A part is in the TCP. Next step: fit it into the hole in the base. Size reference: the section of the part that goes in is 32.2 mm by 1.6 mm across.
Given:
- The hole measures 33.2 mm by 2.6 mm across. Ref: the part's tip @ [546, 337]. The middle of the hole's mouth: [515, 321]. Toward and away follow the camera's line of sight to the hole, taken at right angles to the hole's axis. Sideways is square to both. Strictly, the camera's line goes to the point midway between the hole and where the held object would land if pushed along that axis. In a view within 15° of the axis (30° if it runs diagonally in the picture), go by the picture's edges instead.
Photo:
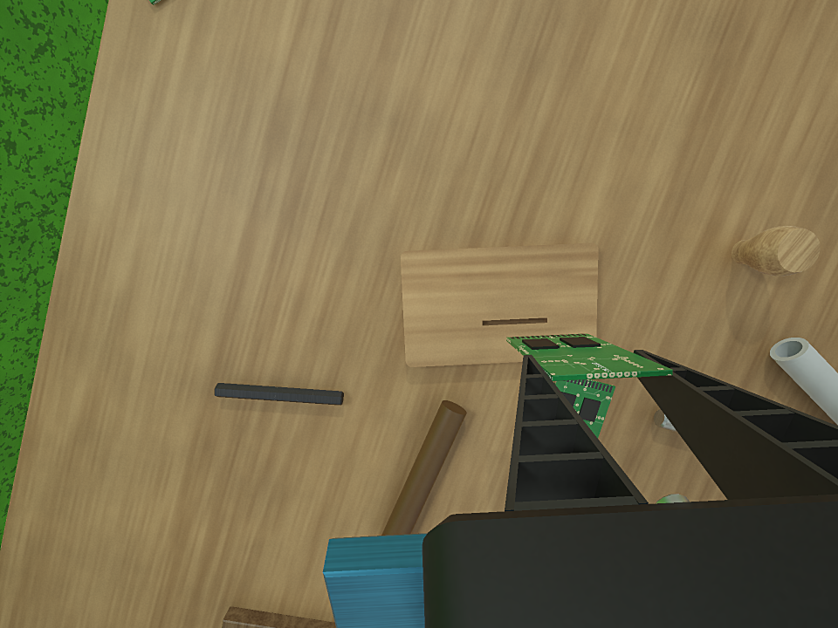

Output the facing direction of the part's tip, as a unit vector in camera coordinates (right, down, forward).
[-0.02, -0.14, 0.99]
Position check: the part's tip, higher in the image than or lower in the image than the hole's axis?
Higher
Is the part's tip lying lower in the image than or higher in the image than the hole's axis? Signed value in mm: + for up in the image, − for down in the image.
+1.3
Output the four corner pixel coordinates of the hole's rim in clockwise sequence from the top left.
[482, 320], [547, 317], [547, 322], [482, 325]
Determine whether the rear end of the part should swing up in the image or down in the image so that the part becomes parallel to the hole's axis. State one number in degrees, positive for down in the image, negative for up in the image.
0
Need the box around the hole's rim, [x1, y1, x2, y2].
[482, 317, 547, 325]
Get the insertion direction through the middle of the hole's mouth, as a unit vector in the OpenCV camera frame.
[-0.02, -0.14, 0.99]
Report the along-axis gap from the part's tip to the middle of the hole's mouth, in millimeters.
41.5 mm
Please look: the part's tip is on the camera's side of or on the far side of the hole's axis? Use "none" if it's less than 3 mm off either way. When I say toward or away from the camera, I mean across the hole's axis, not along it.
none
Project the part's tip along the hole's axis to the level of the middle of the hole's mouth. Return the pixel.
[517, 320]
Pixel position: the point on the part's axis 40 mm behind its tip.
[595, 365]
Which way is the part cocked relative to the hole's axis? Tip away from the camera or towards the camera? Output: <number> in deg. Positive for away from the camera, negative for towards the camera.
0
